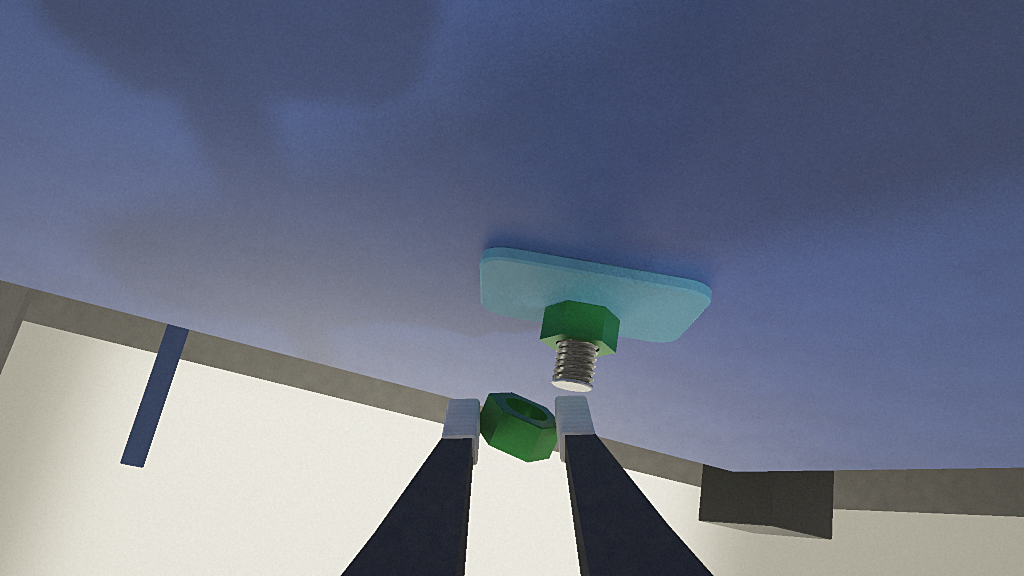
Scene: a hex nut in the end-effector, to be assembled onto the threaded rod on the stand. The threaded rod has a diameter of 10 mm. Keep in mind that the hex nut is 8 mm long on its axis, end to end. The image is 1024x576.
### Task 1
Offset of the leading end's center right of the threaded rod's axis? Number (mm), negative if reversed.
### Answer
-9.4

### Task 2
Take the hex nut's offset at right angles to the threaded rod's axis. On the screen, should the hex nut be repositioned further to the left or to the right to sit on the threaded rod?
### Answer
It should be repositioned further to the right.

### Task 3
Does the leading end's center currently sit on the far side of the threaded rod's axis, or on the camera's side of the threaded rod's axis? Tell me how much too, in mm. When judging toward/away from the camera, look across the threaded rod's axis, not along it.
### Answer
camera's side, 4.7 mm

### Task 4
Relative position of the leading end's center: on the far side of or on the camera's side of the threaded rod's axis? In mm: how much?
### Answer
camera's side, 4.7 mm

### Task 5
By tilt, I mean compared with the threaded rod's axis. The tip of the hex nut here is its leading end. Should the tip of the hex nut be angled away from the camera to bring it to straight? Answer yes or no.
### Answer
yes

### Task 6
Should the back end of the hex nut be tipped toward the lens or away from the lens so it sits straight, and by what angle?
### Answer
Toward the lens, 27°

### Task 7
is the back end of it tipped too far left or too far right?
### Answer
left
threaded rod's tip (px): (571, 386)
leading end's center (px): (526, 409)
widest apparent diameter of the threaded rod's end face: 41 px
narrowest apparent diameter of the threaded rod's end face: 9 px
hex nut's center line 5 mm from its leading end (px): (517, 428)
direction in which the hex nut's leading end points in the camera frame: [0.39, -0.91, -0.14]
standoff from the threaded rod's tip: 7.8 mm
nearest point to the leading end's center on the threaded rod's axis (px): (566, 419)
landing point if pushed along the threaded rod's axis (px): (532, 375)
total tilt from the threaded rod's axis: 30 degrees
